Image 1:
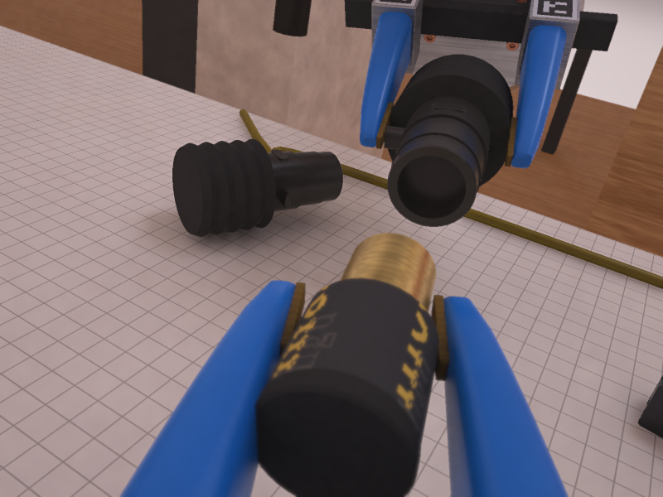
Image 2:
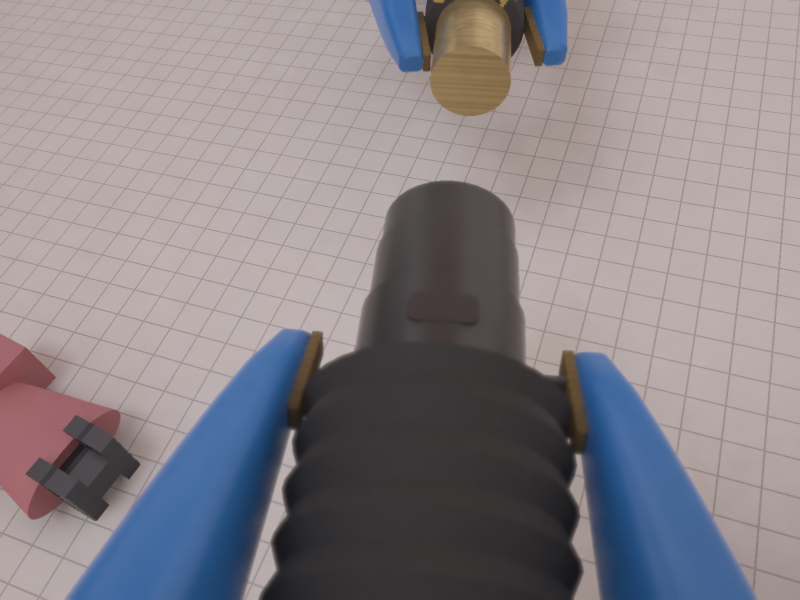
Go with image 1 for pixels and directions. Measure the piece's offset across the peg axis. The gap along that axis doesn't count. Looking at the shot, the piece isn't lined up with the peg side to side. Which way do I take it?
Left
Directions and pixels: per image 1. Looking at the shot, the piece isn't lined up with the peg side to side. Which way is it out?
Right
